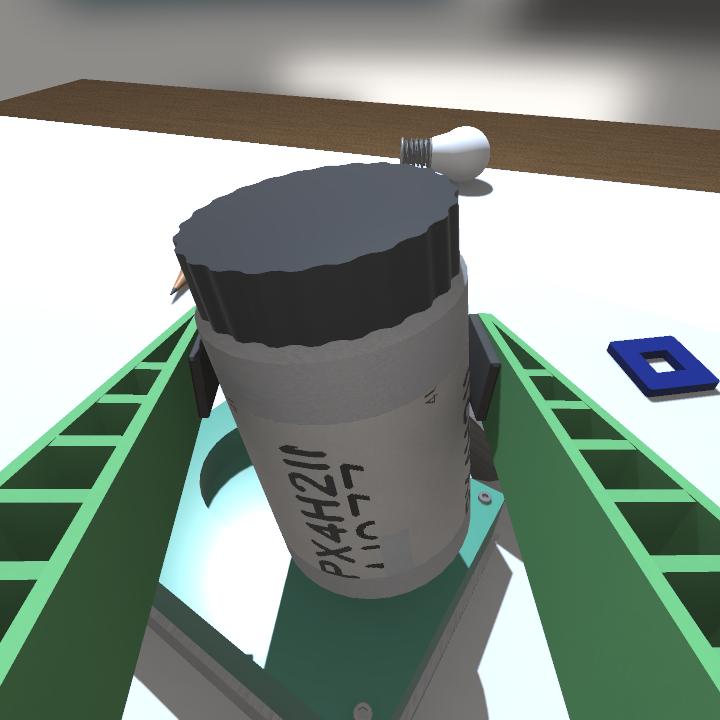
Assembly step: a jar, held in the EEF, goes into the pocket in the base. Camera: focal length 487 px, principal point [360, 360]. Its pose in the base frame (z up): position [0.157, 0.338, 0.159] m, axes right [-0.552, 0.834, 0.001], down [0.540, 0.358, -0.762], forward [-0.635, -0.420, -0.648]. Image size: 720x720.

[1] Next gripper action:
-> Tilt the jar's rear end 11 degrees right, pivoting on its leading end. Move the jar 28.0 mm left and 28.8 mm away from the camera. Then push it straight in.
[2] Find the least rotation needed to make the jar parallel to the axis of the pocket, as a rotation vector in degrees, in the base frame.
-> [-9, -7, -1]
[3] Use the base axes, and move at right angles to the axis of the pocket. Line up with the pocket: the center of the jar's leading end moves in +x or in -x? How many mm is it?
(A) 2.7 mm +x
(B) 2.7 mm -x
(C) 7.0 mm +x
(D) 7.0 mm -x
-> D
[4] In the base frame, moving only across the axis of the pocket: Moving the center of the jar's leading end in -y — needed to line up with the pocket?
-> yes
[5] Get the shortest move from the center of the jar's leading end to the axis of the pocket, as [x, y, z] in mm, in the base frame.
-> [-7.0, -39.6, -0.7]
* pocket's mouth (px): [282, 468]
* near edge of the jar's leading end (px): [382, 593]
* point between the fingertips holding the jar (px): [344, 337]
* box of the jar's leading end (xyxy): [292, 447, 462, 593]
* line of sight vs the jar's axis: 36 degrees
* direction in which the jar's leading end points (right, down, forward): [0.14, 0.79, 0.59]
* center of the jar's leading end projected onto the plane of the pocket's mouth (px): [371, 545]
